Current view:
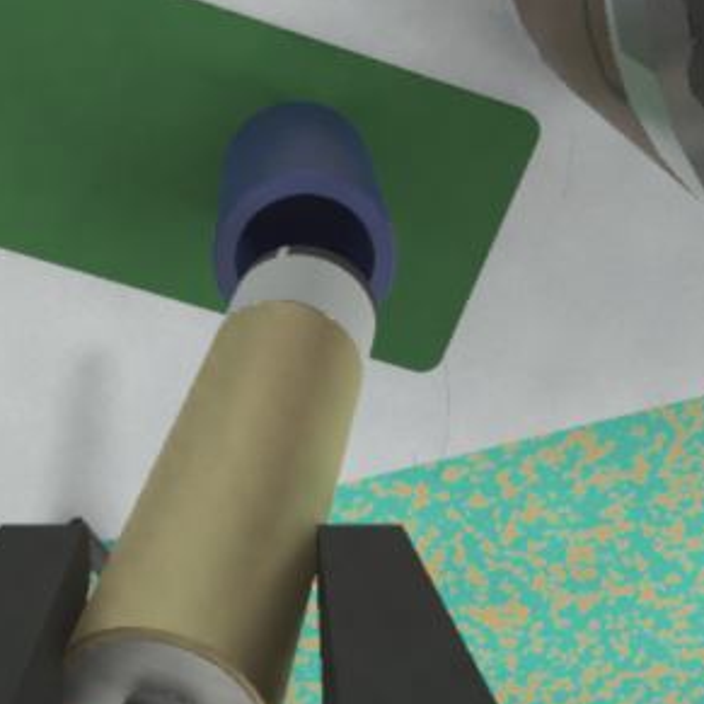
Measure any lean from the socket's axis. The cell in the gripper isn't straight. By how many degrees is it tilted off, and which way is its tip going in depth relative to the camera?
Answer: 6.0°, tip toward the camera

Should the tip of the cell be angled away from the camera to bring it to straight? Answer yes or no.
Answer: yes

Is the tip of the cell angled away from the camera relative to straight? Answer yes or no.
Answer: no

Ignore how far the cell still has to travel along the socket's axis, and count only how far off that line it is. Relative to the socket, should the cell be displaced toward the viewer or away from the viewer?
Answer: Toward the viewer

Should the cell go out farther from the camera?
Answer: No

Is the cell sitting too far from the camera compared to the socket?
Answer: Yes

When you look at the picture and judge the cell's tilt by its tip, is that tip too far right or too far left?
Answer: The tip is too far right.
